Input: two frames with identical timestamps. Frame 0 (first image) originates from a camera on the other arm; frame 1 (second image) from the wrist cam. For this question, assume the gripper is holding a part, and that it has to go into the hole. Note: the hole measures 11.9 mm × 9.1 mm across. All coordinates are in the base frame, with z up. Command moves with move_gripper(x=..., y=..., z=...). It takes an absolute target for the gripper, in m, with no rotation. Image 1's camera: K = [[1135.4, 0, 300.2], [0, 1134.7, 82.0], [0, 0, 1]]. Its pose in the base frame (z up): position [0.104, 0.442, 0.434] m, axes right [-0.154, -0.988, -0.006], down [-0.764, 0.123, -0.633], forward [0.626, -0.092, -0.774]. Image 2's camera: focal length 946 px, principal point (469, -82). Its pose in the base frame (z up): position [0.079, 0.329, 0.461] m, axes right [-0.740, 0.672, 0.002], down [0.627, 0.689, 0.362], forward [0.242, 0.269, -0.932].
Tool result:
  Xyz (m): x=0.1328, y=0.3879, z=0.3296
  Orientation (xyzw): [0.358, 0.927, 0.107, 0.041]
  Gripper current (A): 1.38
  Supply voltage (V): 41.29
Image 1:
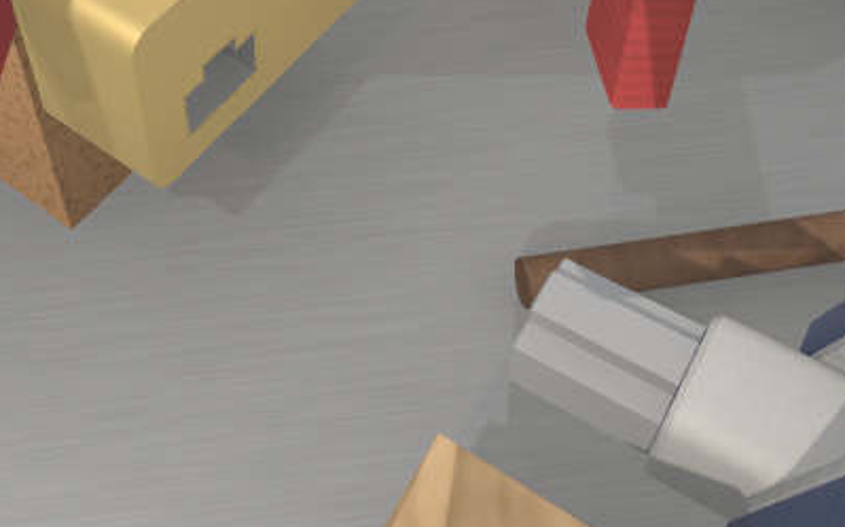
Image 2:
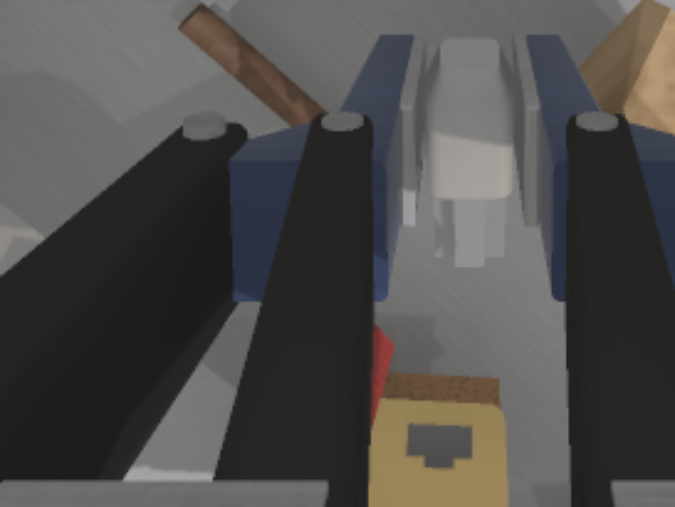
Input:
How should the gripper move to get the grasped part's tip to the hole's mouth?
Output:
move_gripper(x=0.1655, y=0.4156, z=0.3325)
